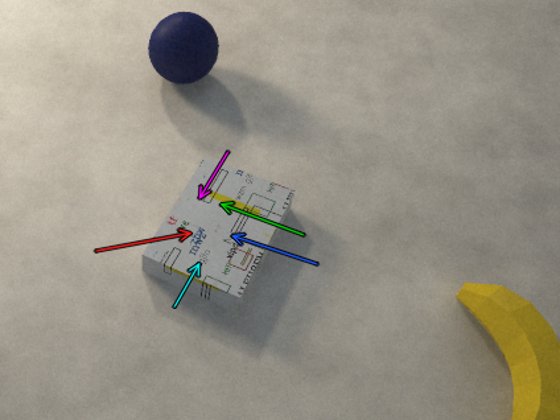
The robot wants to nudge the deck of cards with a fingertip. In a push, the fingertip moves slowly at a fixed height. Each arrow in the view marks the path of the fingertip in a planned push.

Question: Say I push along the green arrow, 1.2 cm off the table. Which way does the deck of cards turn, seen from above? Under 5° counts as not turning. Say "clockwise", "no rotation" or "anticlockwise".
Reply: anticlockwise
